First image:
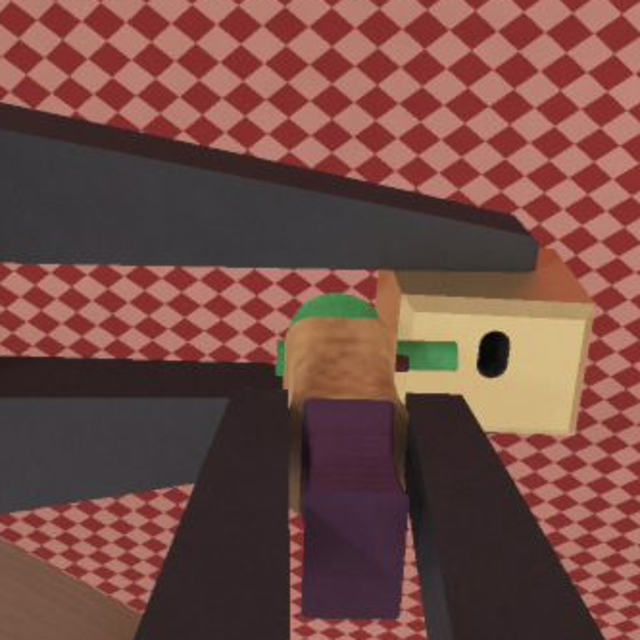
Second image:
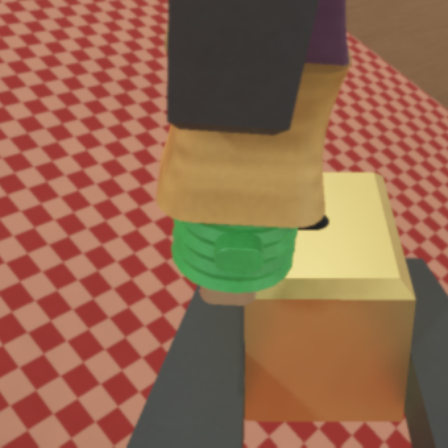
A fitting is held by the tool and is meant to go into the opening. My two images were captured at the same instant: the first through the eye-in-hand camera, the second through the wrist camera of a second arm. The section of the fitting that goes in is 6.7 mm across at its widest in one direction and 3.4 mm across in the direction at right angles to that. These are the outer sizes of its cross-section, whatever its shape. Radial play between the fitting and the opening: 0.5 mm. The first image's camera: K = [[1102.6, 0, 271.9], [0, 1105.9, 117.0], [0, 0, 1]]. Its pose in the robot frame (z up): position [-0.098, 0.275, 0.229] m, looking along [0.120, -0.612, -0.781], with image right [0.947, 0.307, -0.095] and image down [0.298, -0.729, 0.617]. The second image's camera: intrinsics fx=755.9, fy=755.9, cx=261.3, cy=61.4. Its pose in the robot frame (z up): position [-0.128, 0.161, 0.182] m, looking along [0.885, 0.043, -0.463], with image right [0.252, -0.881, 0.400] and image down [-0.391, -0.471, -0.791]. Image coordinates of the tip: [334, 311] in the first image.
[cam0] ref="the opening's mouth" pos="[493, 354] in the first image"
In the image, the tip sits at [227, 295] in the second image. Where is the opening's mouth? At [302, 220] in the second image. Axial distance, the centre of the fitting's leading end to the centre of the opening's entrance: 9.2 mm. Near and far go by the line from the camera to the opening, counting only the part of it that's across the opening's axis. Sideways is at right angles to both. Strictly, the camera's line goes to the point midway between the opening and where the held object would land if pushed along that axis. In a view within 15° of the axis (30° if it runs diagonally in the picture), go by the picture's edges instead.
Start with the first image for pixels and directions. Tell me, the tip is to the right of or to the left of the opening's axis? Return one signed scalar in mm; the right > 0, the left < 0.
-21.0
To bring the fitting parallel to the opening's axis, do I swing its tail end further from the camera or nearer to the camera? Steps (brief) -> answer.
If it were straight, the fitting would be seen about 26° from end-on
It's seen about 31° from end-on
Its tail end leans 31 - 26 = 5° further from the camera, so its tip points nearer to the camera
So: nearer
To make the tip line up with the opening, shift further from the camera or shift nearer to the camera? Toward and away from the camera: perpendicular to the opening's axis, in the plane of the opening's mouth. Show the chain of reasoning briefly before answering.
The first image: tip at [334, 311], opening at [493, 354]
The second image: tip at [227, 295], opening at [302, 220]
Let g be the gap along the axis, d the offset away from the first image's camera, and s the offset to the right in the first image
s ≈ -21.0 mm
In the first image it looks -15.4 mm out along the axis: 0.51 g + 0.86 d + 0.1 s = -15.4
In the second image it looks -9.1 mm out along the axis: 0.81 g + 0.27 d + 0.51 s = -9.1
Solving: g = 8.9 mm, d = -20.7 mm
So: further
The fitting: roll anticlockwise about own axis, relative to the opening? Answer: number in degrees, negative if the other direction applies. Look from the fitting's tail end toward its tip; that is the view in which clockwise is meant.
3
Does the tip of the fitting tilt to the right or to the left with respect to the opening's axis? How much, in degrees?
right, 5°
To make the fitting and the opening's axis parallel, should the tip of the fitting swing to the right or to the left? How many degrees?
left, 5°
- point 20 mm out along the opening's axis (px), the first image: [525, 419]
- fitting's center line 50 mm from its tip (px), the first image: [353, 554]
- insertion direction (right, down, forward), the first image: [-0.04, -0.26, 0.96]
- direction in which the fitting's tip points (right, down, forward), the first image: [0.01, -0.36, 0.93]
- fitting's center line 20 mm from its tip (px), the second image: [243, 154]
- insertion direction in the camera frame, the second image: [0.00, 0.91, 0.40]
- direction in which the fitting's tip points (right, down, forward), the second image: [-0.11, 0.89, 0.44]
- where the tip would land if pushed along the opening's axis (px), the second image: [228, 353]
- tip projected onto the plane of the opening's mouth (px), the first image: [328, 286]
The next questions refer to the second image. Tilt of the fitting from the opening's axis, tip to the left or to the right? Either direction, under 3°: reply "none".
left
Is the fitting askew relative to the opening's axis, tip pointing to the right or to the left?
left
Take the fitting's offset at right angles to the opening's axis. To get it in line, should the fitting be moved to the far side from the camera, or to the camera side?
To the far side from the camera, 27.9 mm.
